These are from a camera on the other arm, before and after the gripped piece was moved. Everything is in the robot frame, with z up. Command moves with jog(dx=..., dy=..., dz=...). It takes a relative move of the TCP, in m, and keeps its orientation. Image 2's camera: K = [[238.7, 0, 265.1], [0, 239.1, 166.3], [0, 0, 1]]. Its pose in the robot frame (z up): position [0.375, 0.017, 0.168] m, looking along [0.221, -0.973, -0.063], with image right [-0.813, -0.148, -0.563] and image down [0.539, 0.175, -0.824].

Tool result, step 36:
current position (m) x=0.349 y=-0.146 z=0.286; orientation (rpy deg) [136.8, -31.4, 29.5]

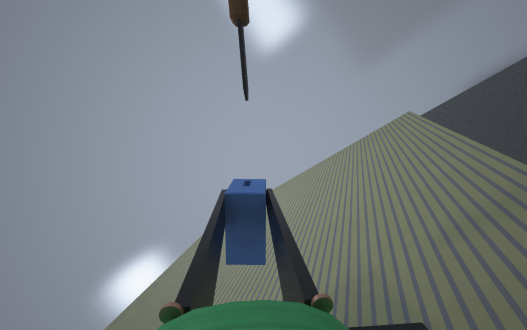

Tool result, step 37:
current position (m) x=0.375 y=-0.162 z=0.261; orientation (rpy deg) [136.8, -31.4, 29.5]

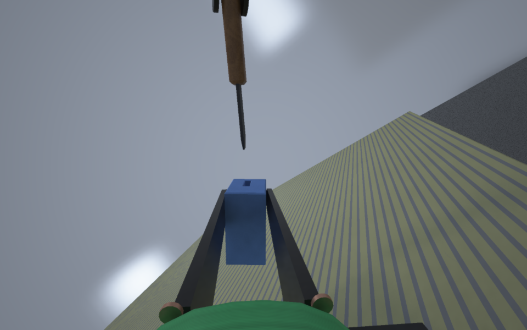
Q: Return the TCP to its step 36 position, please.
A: jog(dx=-0.026, dy=0.016, dz=0.025)
